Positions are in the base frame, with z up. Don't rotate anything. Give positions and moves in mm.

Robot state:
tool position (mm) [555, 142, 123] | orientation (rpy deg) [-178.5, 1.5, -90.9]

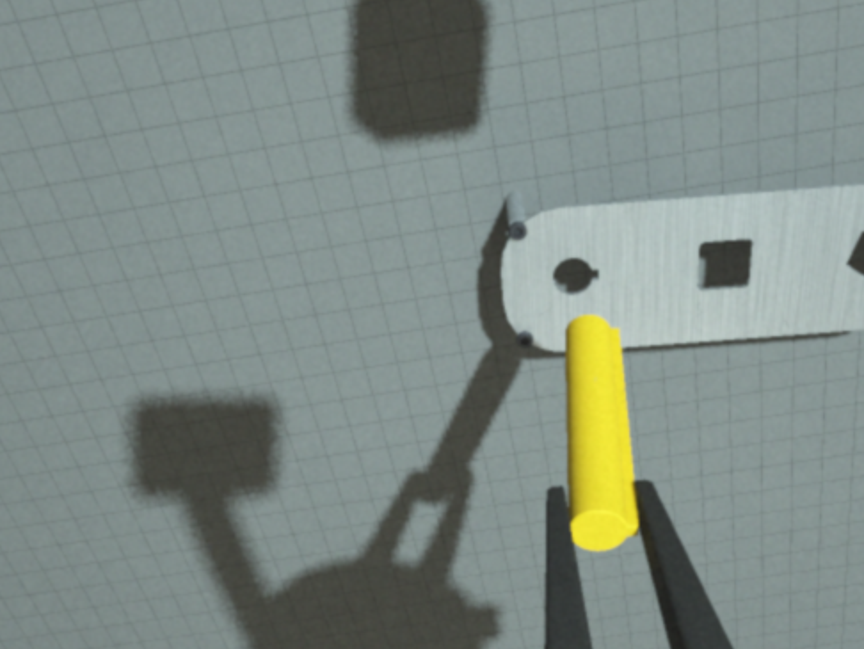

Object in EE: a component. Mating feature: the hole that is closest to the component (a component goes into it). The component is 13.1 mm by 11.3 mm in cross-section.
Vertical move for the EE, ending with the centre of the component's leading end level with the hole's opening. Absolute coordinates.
[555, 142, 79]

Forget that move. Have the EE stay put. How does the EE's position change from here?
[0, 0, 0]

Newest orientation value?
[-178.5, 1.5, -90.9]
